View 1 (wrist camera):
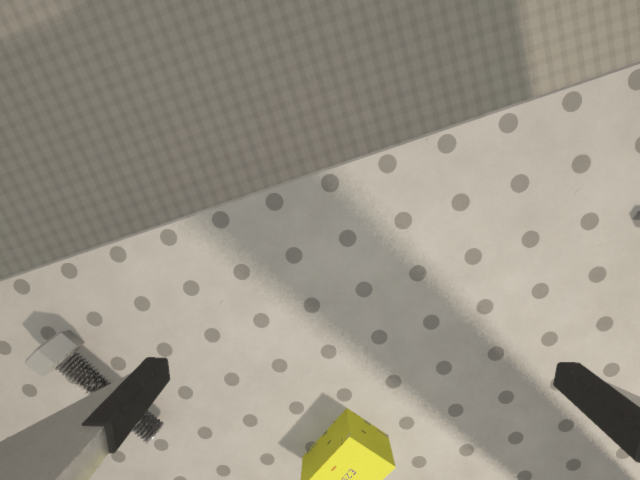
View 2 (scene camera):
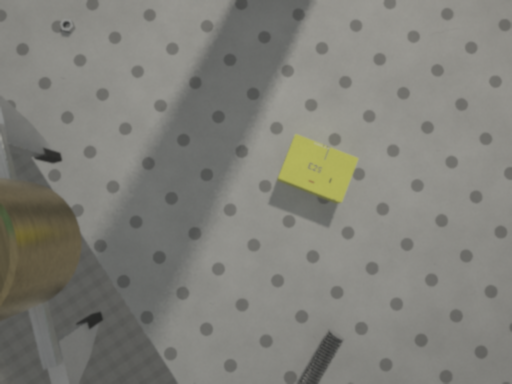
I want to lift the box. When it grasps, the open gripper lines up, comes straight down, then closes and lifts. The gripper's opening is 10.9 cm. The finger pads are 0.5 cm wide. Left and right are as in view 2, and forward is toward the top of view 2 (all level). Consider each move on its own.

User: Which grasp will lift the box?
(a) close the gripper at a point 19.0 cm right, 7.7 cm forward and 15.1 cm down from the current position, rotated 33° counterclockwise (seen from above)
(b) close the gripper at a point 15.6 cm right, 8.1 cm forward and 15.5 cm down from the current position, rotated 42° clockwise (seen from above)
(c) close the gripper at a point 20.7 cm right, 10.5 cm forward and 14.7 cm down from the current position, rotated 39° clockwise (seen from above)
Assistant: (a)

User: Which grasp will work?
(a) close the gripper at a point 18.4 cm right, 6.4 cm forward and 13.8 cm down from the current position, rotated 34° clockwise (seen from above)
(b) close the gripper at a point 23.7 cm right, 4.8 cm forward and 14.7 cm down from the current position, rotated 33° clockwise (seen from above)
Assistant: (a)

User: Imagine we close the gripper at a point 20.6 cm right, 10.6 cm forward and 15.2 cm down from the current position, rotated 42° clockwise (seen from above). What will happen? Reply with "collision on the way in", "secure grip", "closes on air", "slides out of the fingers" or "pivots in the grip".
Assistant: collision on the way in

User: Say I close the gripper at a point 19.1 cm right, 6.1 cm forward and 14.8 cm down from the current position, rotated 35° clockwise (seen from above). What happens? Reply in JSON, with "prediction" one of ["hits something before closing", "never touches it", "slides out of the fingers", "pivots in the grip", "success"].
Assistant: {"prediction": "success"}
